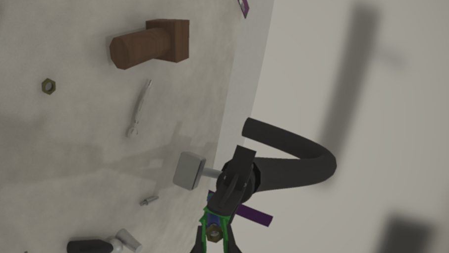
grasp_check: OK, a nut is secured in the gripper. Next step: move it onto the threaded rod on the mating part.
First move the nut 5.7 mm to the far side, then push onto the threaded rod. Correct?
Not yet. Swing the nut's tail end 3 degrees to the far side, pivoting on its leading end. Then make that move, and push it straight on.
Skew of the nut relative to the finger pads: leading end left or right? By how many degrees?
Unclear from this view: somewhere between 26 degrees left and 2 degrees right. I'd look again from closer, or from another side.
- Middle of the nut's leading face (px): [214, 231]
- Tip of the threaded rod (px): [214, 237]
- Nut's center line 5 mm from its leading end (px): [214, 235]
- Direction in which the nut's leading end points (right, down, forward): [-0.05, 0.09, 0.99]
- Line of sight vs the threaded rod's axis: 32 degrees
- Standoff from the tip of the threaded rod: 2.7 mm
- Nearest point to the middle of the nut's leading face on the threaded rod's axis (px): [214, 239]
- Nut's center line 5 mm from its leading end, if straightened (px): [214, 235]
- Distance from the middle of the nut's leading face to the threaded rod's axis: 5.7 mm
